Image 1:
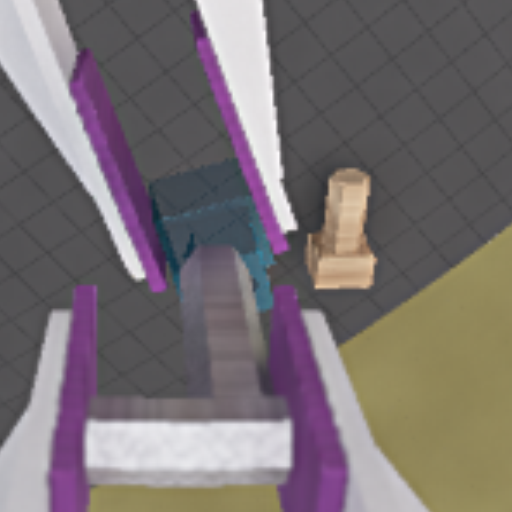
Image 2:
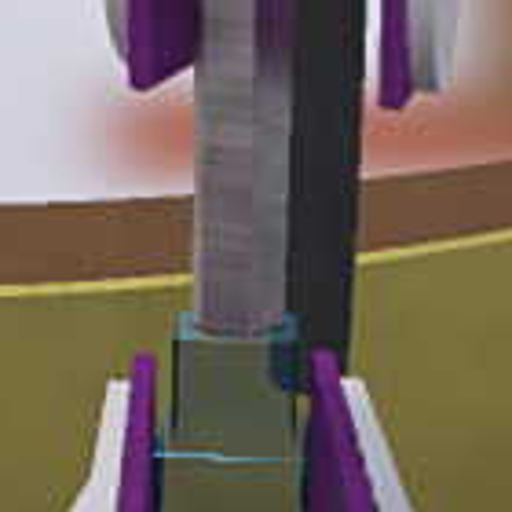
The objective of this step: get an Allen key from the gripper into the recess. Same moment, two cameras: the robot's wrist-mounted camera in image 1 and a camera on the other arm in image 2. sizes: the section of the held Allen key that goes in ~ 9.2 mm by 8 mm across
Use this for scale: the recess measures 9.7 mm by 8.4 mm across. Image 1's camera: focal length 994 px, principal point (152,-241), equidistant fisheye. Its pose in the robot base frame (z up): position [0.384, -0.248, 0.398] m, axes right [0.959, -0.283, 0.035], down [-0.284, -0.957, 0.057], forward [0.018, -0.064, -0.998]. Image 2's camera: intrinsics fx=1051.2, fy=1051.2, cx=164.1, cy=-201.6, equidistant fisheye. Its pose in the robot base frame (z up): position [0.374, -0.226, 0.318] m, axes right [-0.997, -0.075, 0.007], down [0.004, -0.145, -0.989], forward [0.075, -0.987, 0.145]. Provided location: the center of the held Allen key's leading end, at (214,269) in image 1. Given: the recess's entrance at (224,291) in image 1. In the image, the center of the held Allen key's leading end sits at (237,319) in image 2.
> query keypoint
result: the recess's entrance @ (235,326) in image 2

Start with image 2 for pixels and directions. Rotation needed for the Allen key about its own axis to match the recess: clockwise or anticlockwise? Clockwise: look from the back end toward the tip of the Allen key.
Anticlockwise

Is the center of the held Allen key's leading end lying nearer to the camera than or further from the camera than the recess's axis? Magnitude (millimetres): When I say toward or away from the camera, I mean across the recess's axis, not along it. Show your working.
Image 2: tip at (237,319), recess at (235,326)
Image 1: tip at (214,269), recess at (224,291)
Let g be the gap along the axis, d the offset away from image 2's camera, and s the offset to the right in image 2
s ≈ 0.1 mm
In image 2 it looks 0.6 mm out along the axis: 0.96 g + 0.28 d = 0.6
In image 1 it looks -3.3 mm out along the axis: 0.62 g + 0.78 d + 0.08 s = -3.3
Solving: g = 2.4 mm, d = -6.2 mm
So: Nearer, 6.2 mm

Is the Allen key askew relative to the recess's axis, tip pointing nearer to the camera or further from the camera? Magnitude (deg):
Further, 11°
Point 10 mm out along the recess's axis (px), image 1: (233,336)
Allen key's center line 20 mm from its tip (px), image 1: (223,342)
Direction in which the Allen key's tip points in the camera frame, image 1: [0.00, 0.06, 1.00]
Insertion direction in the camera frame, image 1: [-0.05, -0.12, 0.99]
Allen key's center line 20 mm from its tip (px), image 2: (241,125)
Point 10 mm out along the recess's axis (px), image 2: (237,233)
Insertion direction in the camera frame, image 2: [-0.01, 0.98, -0.21]
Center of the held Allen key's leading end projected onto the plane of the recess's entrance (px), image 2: (236,343)
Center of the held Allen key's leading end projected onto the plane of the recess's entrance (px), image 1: (212,259)
